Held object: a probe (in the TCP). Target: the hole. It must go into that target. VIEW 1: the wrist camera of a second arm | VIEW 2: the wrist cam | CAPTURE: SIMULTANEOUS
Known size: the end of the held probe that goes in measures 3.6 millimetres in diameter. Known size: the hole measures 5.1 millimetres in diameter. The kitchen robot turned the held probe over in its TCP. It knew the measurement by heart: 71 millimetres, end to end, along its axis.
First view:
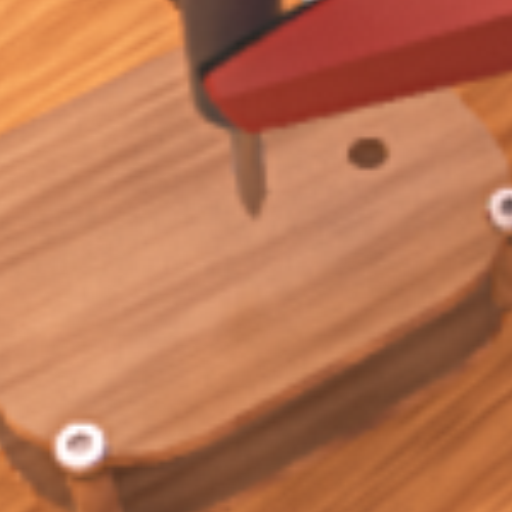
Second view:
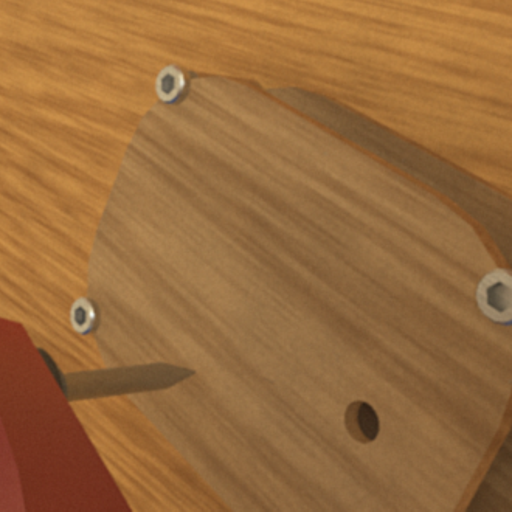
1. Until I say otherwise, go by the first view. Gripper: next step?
Tilt the probe's rear end 4° farther from the camera, pivoting on its tip. Move the probe 14.3 mm right and 14.7 mm farther from the camera. Then slide it straight in.
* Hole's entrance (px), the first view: [368, 153]
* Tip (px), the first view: [255, 217]
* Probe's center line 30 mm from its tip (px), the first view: [237, 61]
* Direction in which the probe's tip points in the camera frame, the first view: [0.00, 0.68, 0.73]
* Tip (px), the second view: [194, 372]
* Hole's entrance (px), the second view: [361, 421]
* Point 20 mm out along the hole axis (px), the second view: [246, 434]
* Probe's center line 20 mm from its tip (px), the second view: [72, 386]
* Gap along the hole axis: 8.3 mm
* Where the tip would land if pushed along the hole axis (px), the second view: [237, 369]
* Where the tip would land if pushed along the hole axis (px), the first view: [261, 260]
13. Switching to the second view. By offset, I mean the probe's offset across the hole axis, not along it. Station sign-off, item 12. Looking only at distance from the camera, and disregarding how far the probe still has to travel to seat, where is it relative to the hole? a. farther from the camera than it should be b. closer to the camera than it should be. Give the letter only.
a
